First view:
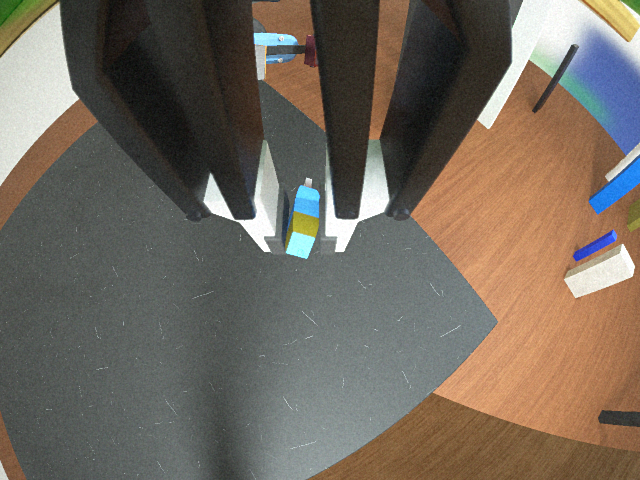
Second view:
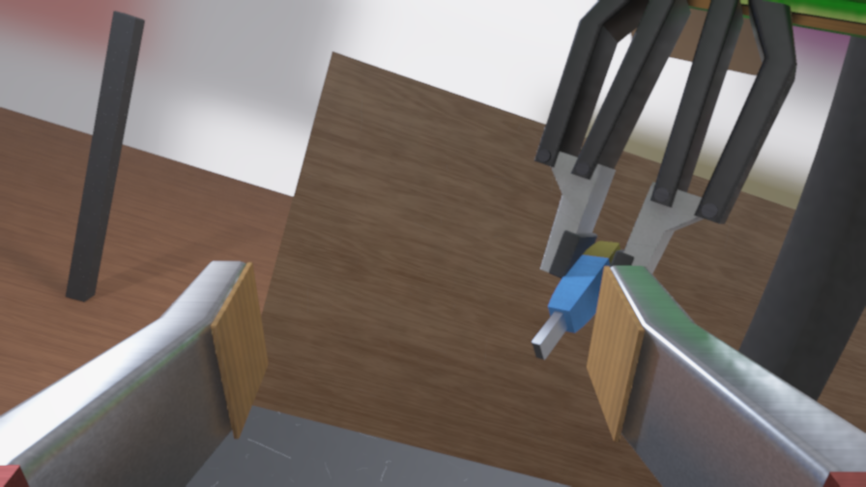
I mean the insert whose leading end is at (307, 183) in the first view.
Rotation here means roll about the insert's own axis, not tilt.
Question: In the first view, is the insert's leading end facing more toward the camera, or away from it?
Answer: Away

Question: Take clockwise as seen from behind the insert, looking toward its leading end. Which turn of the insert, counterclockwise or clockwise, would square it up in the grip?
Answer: Counterclockwise

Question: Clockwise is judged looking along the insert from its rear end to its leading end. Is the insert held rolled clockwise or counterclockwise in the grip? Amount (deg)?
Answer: Clockwise, 19 deg

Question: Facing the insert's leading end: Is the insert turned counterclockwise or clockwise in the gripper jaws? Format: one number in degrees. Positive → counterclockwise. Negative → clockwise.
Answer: +19
